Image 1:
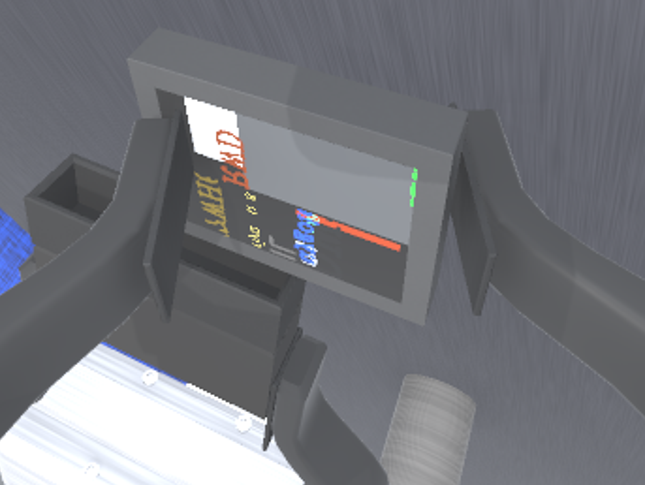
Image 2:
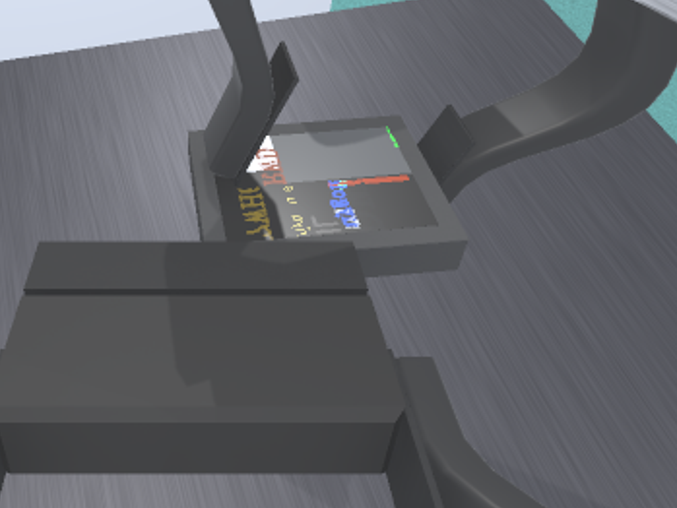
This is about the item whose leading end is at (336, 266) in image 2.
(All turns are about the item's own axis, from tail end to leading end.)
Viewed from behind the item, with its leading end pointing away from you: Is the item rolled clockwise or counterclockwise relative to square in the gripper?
Clockwise
